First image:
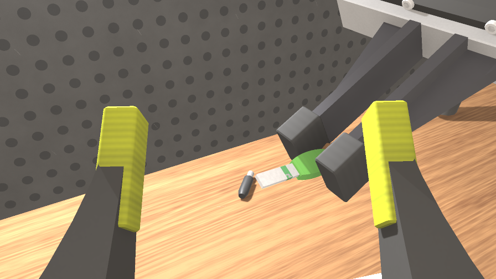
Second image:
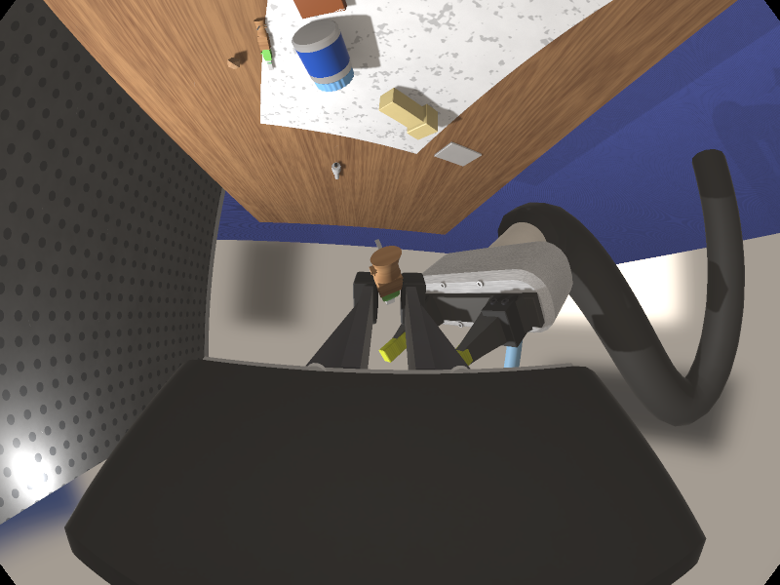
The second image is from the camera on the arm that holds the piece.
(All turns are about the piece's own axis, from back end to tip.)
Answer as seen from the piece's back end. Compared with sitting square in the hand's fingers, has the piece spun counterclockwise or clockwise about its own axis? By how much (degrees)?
Counterclockwise, 23.3°
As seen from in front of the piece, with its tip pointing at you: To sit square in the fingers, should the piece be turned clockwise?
No
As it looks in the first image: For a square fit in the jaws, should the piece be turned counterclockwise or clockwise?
Counterclockwise
